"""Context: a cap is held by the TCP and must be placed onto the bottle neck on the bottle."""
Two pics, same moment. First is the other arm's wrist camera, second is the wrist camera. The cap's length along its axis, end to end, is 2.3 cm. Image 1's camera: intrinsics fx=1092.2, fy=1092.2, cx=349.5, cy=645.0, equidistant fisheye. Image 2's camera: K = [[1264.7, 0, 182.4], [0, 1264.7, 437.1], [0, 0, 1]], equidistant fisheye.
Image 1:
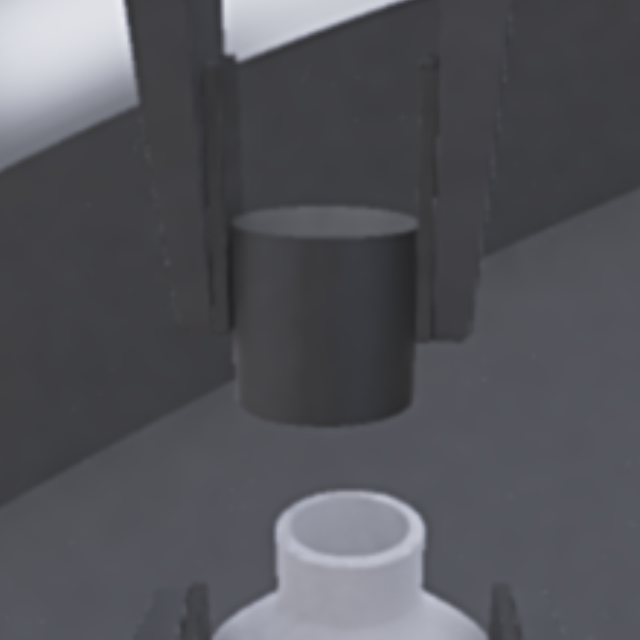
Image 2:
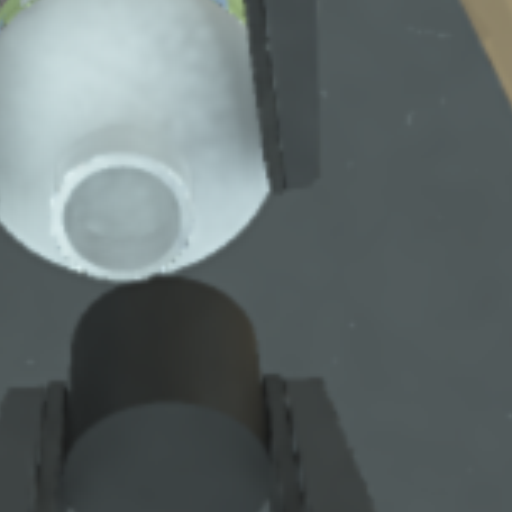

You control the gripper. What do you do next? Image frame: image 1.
Swing the cap's tail end 5° closer to the camera, pivoting on its leading end. Move the cap 3 mm right and 13 mm closer to the camera. Then slide it straight on.
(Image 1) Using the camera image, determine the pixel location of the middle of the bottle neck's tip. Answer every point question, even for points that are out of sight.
(349, 525)
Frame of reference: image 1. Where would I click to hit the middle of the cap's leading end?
(324, 397)
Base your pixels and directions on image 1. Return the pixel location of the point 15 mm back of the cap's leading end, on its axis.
(325, 285)
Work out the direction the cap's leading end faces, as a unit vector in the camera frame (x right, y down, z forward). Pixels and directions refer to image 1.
[-0.01, 0.85, 0.53]
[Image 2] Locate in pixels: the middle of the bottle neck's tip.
(122, 219)
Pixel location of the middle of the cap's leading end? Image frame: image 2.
(164, 350)
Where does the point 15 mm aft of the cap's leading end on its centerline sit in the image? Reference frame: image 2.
(166, 431)
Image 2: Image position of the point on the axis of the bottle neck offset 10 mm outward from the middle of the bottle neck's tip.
(121, 257)
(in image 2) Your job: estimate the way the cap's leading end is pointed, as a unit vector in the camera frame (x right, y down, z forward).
[-0.03, -0.67, 0.74]
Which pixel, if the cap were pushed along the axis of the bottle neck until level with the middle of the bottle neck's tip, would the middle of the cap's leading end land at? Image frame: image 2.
(162, 301)
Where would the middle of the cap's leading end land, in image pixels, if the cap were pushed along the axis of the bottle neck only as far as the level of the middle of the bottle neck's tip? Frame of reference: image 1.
(325, 477)
